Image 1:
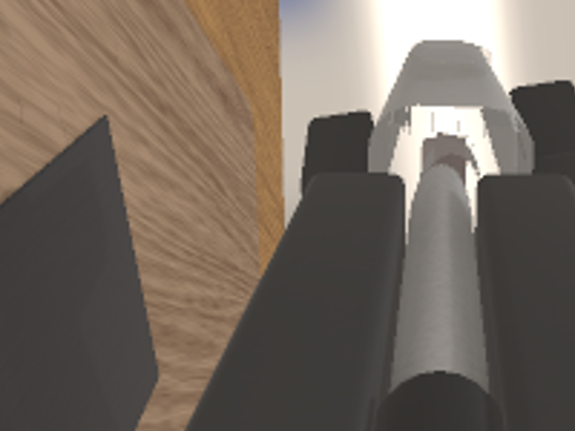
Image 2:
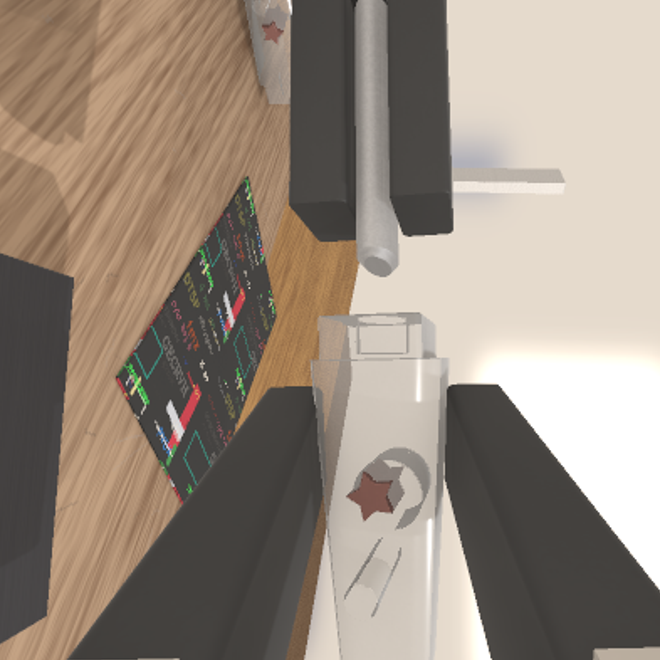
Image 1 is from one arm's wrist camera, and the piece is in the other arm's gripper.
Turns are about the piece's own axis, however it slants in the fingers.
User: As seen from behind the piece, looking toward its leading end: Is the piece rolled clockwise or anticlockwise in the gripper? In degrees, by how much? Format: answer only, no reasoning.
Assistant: 11° anticlockwise

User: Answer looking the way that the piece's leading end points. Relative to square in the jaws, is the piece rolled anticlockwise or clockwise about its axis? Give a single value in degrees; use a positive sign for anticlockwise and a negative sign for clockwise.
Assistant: 11
